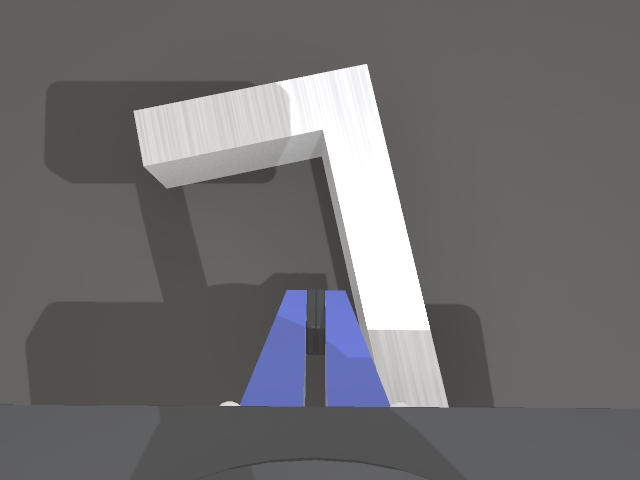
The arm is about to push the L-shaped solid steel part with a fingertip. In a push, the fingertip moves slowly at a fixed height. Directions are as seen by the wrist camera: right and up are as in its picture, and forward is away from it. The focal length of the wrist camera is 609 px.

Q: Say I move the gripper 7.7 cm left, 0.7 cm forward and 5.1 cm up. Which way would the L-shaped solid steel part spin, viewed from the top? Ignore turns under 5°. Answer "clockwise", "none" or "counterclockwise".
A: none

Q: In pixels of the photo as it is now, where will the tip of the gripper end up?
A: (61, 131)
